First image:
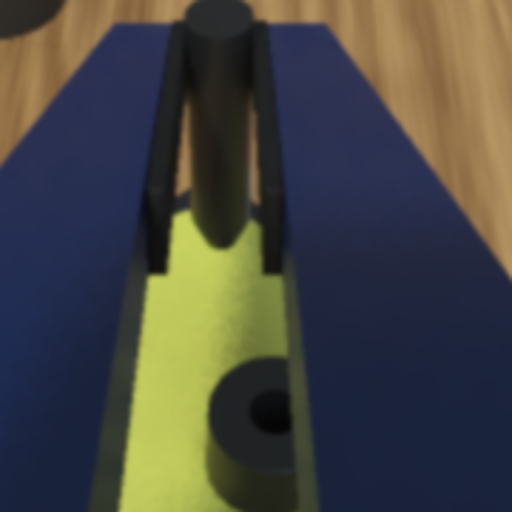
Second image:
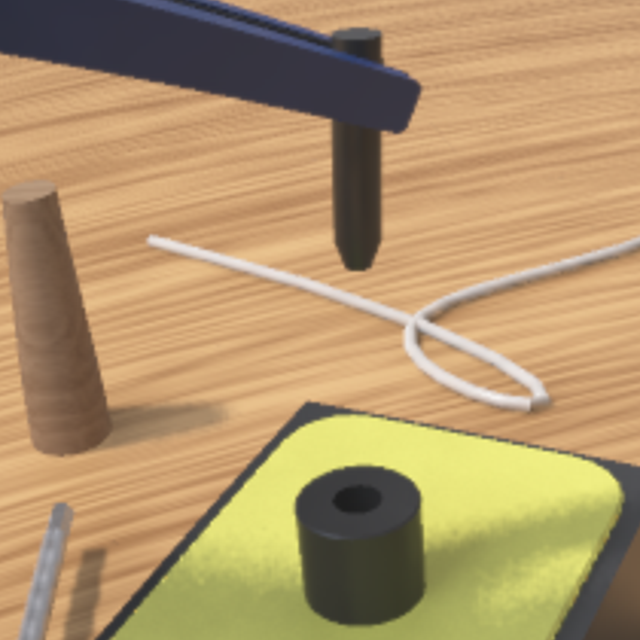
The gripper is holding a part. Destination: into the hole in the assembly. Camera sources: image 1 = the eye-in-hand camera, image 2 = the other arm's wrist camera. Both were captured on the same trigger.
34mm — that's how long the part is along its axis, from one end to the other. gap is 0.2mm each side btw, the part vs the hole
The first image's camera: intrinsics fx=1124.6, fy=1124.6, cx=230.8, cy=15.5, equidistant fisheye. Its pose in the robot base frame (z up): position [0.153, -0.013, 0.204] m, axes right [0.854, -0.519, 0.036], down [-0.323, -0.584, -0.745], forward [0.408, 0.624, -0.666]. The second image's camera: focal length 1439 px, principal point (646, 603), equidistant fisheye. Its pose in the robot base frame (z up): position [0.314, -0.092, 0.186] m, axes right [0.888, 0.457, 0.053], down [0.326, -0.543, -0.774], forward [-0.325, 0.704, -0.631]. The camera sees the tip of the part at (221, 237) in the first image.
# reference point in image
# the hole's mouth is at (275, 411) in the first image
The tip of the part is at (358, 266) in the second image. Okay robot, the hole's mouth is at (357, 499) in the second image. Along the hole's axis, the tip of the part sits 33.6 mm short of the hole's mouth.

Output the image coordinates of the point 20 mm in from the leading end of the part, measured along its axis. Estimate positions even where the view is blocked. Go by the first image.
(220, 118)

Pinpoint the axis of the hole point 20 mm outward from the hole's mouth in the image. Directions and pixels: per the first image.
(286, 338)

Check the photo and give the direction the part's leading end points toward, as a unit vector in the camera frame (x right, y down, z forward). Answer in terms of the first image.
[0.00, 0.78, 0.63]

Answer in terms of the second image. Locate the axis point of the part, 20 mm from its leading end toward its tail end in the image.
(356, 133)

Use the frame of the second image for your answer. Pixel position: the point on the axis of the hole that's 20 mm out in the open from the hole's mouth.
(348, 384)

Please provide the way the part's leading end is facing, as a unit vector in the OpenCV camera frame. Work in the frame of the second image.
[-0.07, 0.81, 0.59]

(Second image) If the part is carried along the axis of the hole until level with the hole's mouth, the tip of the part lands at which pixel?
(370, 461)

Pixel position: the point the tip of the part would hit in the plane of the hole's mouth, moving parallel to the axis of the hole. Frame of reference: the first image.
(214, 376)

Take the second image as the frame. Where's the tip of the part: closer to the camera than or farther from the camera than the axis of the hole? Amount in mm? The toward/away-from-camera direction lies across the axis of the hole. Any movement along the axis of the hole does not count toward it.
10.0 mm farther

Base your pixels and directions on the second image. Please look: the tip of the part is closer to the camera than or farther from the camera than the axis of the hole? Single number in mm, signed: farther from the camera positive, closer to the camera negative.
10.0

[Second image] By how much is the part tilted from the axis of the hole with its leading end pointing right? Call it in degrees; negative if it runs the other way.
-2

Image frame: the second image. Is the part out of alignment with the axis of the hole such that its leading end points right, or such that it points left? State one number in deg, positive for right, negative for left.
-2

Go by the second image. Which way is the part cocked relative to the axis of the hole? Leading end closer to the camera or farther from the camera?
Closer

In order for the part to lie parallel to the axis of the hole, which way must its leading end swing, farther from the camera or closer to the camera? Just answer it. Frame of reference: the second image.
Farther

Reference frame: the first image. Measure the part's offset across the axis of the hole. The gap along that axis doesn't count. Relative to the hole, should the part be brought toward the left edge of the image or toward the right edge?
It should be brought toward the right edge.
